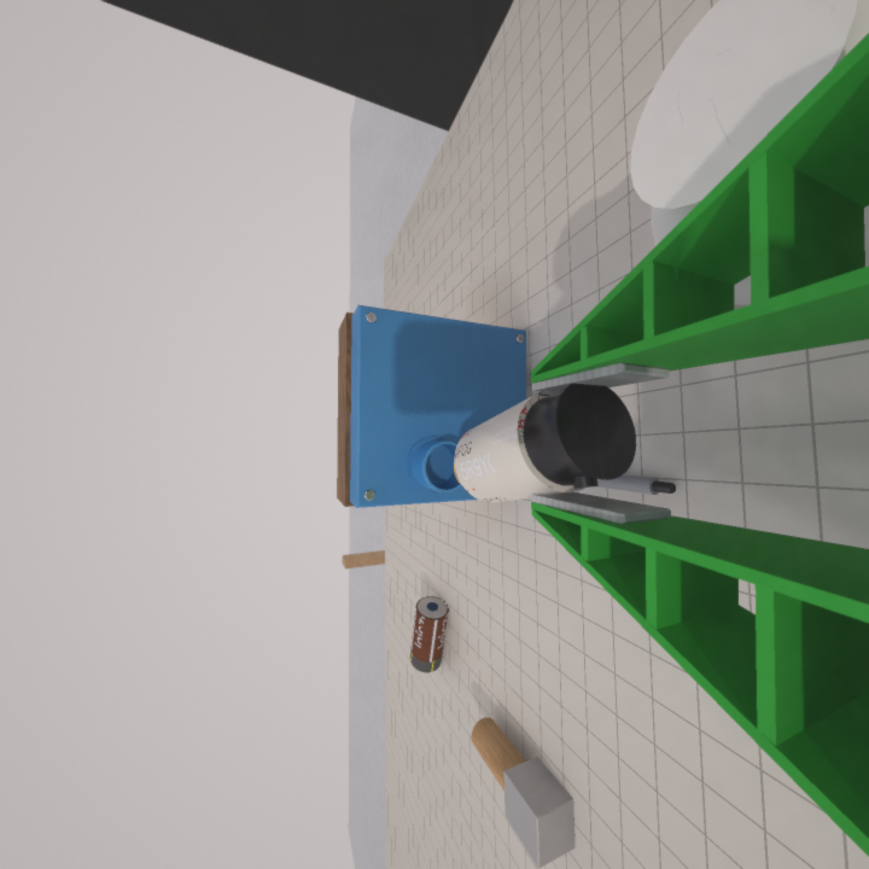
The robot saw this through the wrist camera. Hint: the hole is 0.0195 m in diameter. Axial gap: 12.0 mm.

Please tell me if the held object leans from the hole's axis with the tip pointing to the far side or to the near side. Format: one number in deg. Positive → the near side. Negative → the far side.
-2

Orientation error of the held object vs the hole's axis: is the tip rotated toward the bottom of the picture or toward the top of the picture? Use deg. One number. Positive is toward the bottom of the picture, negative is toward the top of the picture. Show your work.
Tip at (471, 468)
50 mm back along its center line: (557, 441)
If it were straight, that would be at (560, 482)
The difference has a component of 39.8 px toward the top of the picture
At about 3.65 px/mm, that's 39.8 / 3.65 = 10.9 mm
Its rear end leans asin(10.9 / 50) = 13° that way, so its tip points toward the bottom of the picture
=> 13

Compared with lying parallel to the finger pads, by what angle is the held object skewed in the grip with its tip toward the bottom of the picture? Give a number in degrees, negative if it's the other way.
13

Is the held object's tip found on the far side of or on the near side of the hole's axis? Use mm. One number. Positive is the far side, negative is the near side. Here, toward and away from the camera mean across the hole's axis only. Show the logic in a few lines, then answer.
Tip at (471, 468), hole at (447, 466)
Gap along the axis ≈ 12.0 mm
Pushed straight in, it lands at (458, 466)
Its miss has a component of 11.2 px to the far side
Scale that way ≈ 2.1 px/mm
Offset = 11.2 / 2.1 = 5.3 mm
=> 5.3
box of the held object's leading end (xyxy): [453, 449, 489, 489]
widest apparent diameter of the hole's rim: 46 px
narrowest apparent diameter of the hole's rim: 41 px
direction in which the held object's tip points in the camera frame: [-0.37, 0.24, 0.90]
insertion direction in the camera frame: [-0.39, 0.02, 0.92]
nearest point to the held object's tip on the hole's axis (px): (459, 468)
